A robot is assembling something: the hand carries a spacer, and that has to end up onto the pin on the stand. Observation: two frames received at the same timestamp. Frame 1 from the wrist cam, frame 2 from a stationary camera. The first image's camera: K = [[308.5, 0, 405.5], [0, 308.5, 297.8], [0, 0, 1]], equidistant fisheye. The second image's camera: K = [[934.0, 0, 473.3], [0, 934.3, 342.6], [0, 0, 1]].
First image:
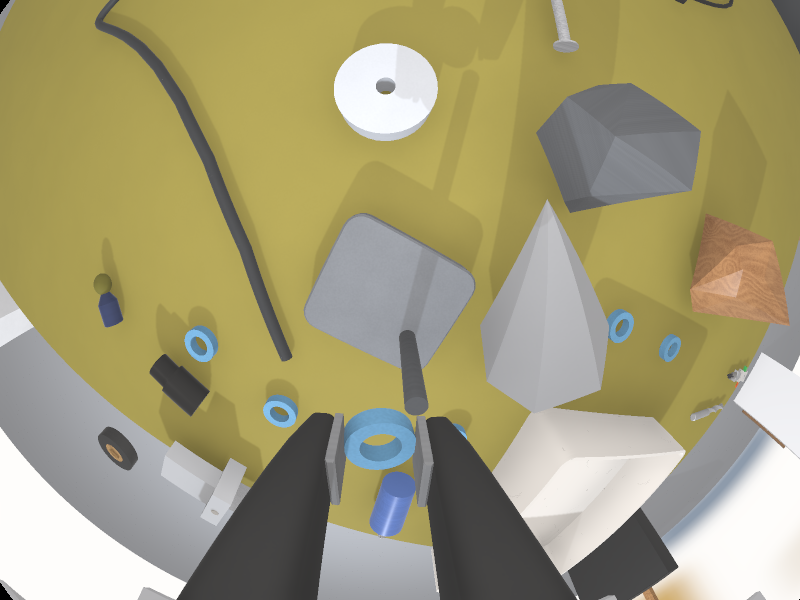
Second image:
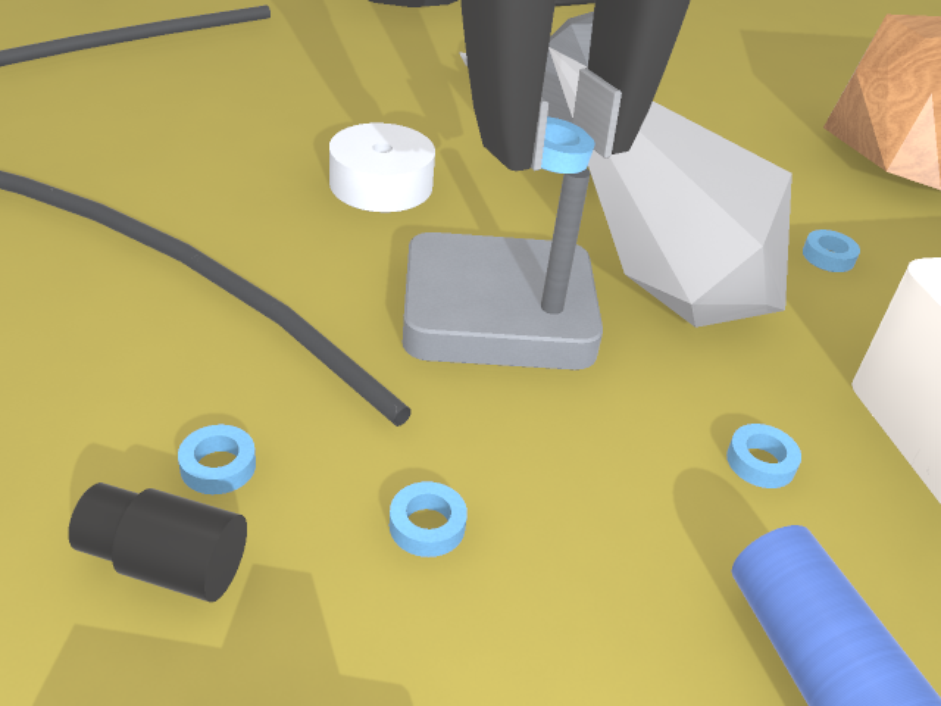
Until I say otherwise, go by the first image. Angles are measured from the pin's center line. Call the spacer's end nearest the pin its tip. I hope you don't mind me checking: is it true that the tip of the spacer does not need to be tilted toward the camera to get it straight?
Yes
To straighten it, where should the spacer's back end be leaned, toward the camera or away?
It should be leaned toward the camera.
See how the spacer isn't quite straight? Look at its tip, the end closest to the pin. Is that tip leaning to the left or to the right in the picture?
Left
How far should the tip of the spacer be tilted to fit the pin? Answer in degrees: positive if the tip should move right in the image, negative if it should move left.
+7°
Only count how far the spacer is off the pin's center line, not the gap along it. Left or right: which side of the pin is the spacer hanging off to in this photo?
left
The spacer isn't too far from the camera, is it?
Yes, it is.
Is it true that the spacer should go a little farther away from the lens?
No
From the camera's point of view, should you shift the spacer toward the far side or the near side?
The near side
